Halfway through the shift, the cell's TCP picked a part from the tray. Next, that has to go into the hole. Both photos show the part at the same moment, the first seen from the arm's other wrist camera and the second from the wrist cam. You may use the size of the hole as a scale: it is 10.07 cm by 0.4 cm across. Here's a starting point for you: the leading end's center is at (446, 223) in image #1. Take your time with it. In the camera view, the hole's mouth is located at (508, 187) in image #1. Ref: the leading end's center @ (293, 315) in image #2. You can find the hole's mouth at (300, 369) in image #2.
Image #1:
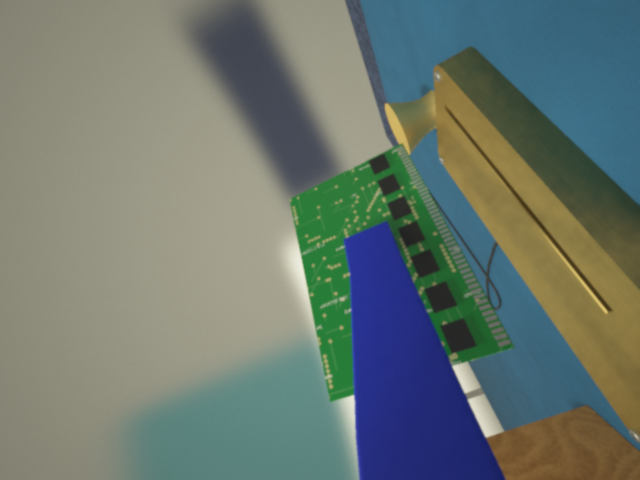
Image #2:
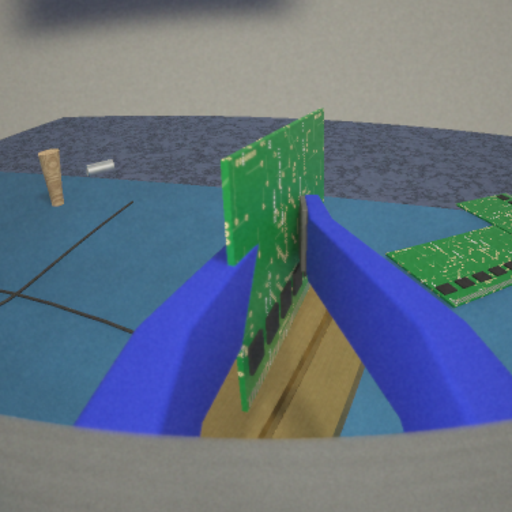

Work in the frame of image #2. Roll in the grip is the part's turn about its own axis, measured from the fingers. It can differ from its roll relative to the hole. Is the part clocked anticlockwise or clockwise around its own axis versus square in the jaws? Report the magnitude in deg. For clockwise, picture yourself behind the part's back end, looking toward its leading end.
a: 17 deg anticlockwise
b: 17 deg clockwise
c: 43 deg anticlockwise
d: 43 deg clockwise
b

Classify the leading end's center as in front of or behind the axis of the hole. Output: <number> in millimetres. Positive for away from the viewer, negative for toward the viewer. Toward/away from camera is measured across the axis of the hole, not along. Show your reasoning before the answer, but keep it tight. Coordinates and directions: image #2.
Image #2: leading end at (293, 315), hole at (300, 369)
Image #1: leading end at (446, 223), hole at (508, 187)
Let g be the gap along the axis, d the offset away from image #2's camera, and s the offset to the right in image #2
s ≈ -2.4 mm
In image #2 it looks 18.5 mm out along the axis: 0.74 g + 0.68 d + 0.01 s = 18.5
In image #1 it looks 2.4 mm across the axis (down is positive): -0.74 d - 0.67 s = 2.4
Solving: g = 26.0 mm, d = -1.1 mm
Final answer: -1.1

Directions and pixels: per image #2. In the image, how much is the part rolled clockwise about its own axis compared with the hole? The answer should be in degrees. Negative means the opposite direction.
-5

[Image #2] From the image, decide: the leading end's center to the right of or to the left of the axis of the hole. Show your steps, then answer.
Leading end at (293, 315), hole at (300, 369)
Gap along the axis ≈ 26.0 mm
Pushed straight in, it lands at (293, 371)
Its miss has a component of 6.5 px to the left
Scale that way ≈ 2.67 px/mm
Offset = 6.5 / 2.67 = 2.4 mm
Final answer: Left

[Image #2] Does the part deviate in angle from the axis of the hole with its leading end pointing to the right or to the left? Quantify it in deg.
Right, 1 deg

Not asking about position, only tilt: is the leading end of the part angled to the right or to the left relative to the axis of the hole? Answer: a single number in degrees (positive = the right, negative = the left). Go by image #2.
1

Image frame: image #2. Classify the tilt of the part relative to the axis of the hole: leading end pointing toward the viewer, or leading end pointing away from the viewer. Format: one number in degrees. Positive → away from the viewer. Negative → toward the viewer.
-4

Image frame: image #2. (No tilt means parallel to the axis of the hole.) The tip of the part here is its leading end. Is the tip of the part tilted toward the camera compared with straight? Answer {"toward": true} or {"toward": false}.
{"toward": true}
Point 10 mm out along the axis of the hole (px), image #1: (483, 199)
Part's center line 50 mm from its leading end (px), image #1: (334, 269)
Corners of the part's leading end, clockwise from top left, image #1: (404, 146), (510, 339), (510, 339), (405, 148)
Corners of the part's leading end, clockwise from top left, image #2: (319, 260), (322, 260), (251, 406), (245, 405)
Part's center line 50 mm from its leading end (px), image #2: (290, 172)
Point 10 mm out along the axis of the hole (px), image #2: (300, 349)
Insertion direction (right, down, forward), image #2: [0.02, 0.91, 0.41]
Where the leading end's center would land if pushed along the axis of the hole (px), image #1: (510, 193)
